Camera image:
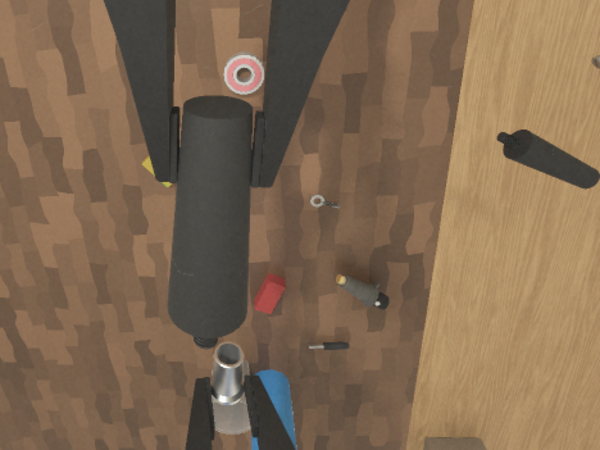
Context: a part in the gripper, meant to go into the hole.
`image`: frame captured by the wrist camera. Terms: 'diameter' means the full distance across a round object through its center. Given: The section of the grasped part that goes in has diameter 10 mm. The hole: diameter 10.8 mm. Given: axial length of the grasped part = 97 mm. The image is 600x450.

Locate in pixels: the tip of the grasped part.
[205, 339]

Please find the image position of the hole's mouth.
[229, 353]

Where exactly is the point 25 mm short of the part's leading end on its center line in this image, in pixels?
[208, 289]

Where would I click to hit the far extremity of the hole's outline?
[229, 343]

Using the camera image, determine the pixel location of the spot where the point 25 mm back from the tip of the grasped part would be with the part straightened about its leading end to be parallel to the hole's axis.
[208, 289]

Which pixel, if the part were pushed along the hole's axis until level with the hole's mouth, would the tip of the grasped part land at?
[203, 381]

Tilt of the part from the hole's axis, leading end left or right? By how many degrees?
0°

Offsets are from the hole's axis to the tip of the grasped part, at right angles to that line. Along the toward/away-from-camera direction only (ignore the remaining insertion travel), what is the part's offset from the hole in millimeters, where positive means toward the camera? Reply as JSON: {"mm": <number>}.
{"mm": 14.5}

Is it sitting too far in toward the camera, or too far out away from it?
Too far in toward the camera

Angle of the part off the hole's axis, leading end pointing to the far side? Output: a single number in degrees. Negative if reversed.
0
